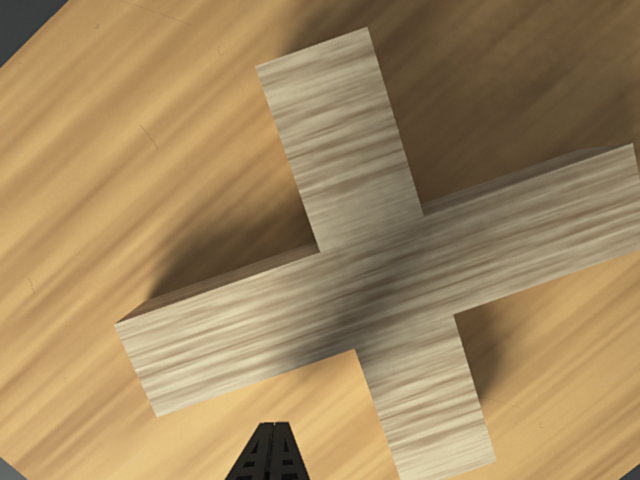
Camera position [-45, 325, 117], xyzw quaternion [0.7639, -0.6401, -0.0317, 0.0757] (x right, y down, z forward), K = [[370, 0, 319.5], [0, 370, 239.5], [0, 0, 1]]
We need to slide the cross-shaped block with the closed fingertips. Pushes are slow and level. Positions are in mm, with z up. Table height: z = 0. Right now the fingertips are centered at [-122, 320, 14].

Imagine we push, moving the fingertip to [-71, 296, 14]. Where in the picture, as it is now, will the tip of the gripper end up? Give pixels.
[385, 290]

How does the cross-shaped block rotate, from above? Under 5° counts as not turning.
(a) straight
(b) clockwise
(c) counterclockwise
a

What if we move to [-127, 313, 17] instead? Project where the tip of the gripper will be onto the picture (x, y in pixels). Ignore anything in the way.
[293, 462]
